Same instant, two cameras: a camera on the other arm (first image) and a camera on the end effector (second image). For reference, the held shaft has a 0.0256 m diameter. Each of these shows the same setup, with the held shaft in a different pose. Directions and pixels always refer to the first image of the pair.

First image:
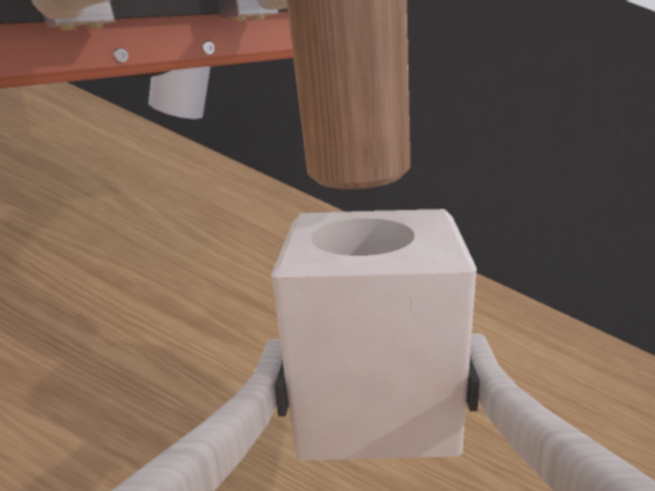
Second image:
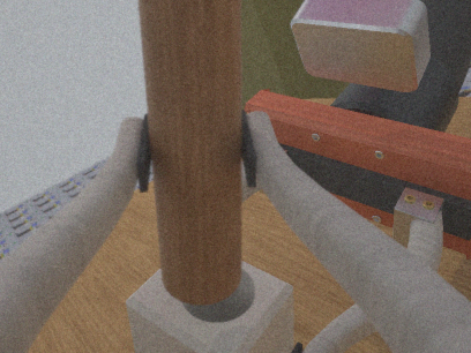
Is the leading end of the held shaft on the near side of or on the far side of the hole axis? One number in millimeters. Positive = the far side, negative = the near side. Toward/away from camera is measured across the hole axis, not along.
7.9

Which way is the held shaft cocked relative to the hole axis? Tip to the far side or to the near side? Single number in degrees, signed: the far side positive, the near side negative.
2
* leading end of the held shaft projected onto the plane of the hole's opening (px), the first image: x=361, y=224
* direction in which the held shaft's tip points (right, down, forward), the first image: [0.06, 0.88, 0.47]

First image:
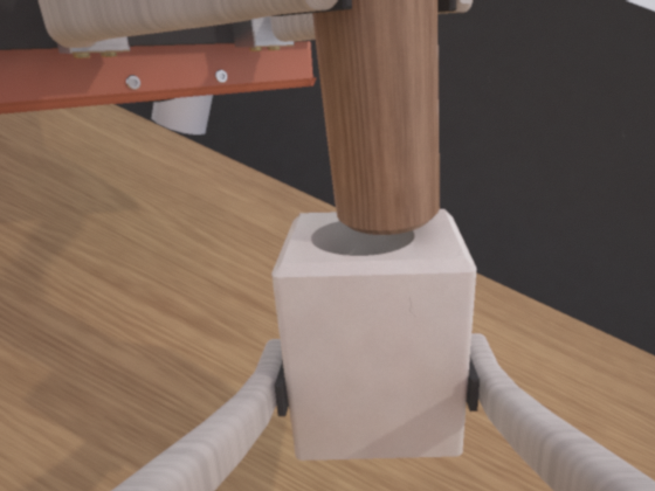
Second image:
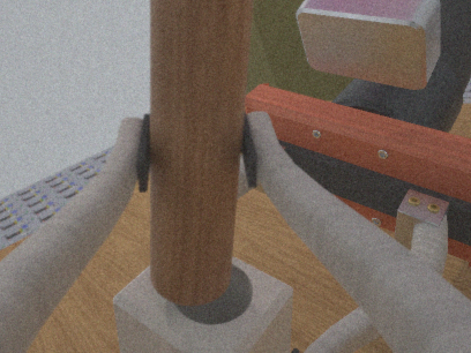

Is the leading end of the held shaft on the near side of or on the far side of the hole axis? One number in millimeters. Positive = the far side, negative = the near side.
3.0

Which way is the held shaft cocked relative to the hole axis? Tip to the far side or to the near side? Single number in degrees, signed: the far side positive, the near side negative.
3
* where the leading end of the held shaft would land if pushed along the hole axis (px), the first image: x=388, y=230
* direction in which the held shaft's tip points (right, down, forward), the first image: [0.08, 0.87, 0.49]

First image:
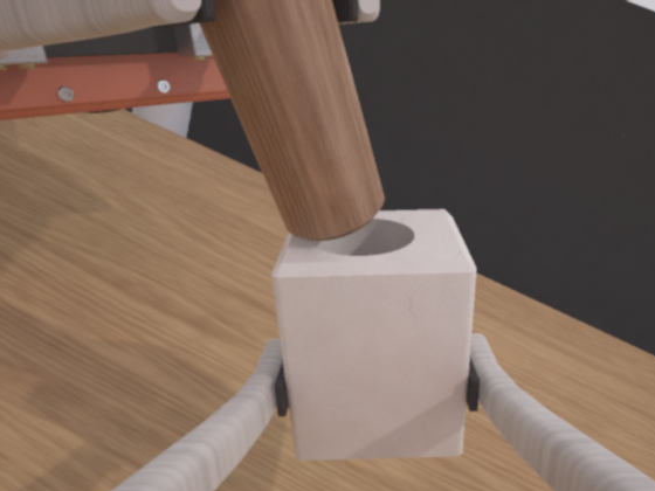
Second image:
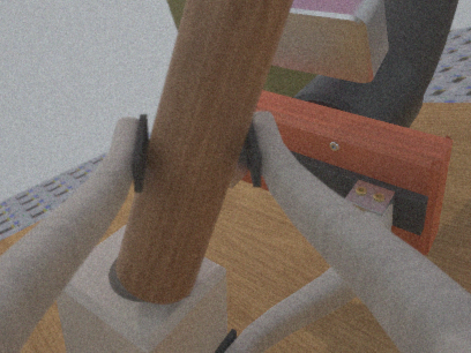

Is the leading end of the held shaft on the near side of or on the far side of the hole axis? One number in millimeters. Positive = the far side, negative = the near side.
3.5

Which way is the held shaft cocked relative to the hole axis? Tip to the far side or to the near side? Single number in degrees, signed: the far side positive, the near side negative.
11
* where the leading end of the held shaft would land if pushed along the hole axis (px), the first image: x=337, y=231
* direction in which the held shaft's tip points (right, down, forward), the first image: [0.24, 0.76, 0.60]
